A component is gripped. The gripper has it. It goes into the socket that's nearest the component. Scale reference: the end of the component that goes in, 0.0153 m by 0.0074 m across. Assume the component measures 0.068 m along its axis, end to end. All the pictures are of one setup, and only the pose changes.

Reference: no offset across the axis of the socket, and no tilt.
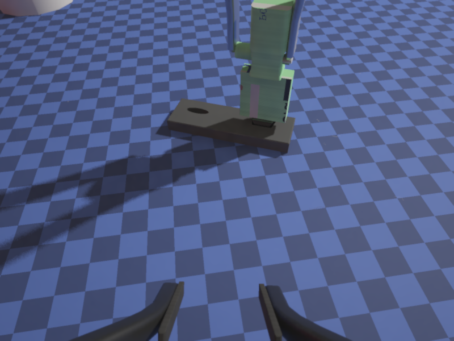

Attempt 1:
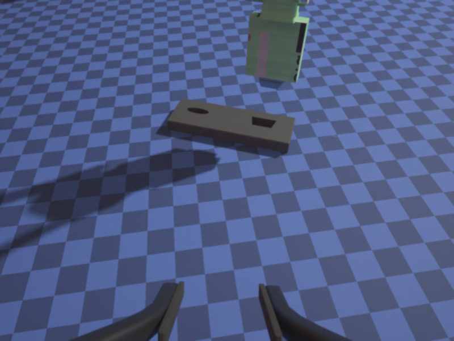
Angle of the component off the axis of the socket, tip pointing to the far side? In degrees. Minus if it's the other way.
-8
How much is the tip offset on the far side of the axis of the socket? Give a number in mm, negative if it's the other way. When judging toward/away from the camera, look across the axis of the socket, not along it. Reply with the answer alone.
-1
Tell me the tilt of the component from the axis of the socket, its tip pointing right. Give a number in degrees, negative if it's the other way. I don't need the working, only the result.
-2
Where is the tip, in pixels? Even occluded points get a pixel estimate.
[270, 85]
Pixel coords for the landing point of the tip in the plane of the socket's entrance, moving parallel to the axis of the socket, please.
[266, 123]

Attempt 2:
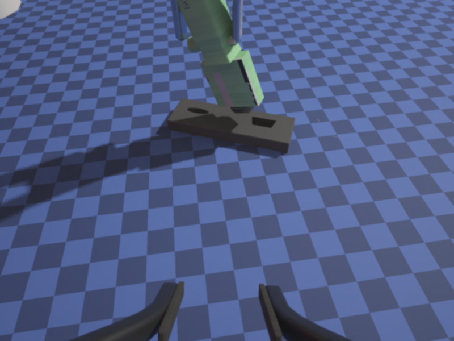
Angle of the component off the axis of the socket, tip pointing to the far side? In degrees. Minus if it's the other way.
-4
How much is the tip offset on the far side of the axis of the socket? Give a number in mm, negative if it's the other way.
2
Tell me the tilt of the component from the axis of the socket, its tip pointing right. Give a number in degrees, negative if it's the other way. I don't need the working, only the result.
20
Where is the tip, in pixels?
[243, 110]
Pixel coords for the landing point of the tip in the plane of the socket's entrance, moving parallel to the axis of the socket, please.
[243, 118]

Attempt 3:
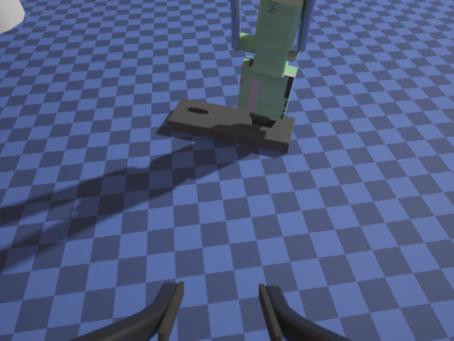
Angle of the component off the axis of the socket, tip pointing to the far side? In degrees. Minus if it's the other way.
2
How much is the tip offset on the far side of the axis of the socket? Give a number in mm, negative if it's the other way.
-2
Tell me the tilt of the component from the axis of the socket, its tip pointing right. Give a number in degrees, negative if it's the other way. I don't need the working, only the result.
-5
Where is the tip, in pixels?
[260, 117]
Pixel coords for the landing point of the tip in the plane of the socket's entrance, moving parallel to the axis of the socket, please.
[259, 124]
